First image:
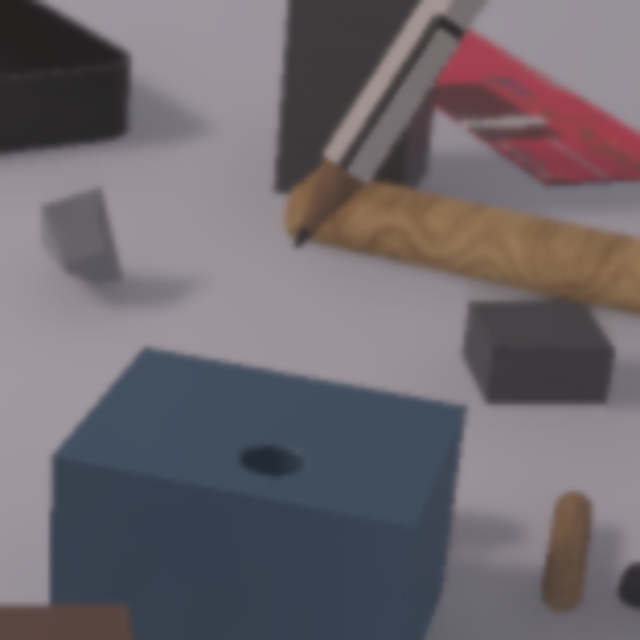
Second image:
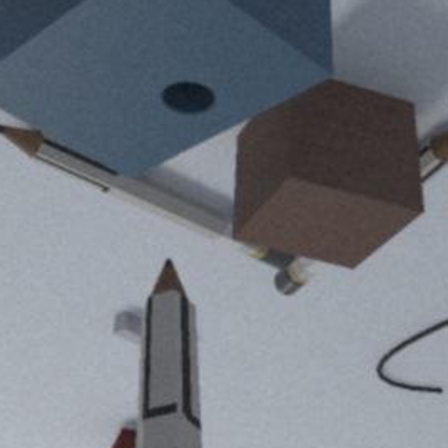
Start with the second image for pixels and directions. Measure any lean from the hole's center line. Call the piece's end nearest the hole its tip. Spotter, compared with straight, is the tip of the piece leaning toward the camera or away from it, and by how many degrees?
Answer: Away from the camera, 30°

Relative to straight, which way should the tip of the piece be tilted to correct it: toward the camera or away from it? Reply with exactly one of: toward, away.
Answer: toward

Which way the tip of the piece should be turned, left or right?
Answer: It should be turned to the right.

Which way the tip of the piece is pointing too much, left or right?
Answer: It points too much to the left.

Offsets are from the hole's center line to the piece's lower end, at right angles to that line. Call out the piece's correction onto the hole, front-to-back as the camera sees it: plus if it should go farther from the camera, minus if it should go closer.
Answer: +1.4 mm

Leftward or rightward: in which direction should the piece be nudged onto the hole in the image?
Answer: Rightward

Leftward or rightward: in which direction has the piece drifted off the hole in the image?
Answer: Leftward

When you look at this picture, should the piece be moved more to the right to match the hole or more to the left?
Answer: right
